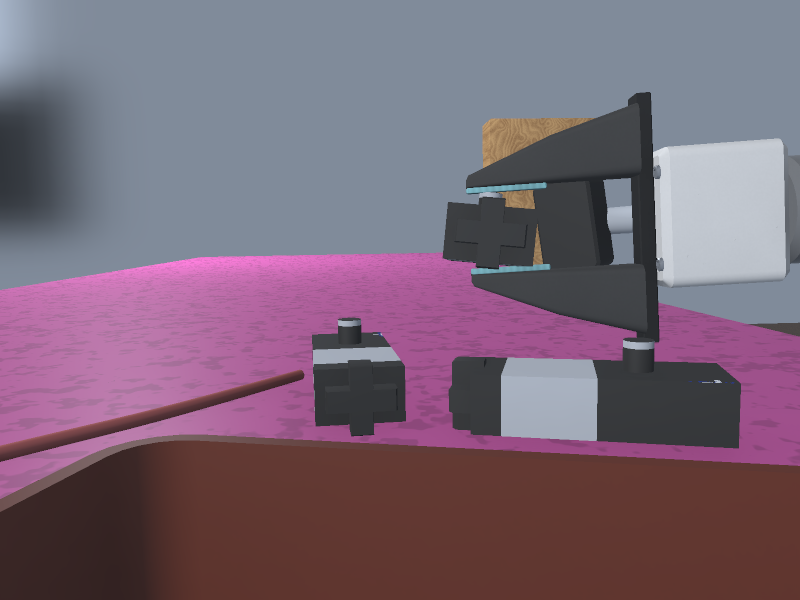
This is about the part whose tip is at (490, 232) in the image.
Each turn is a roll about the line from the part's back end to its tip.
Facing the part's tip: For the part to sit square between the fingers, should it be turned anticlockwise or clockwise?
anticlockwise
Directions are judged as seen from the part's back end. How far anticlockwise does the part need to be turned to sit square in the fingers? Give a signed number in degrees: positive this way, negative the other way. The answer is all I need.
-9
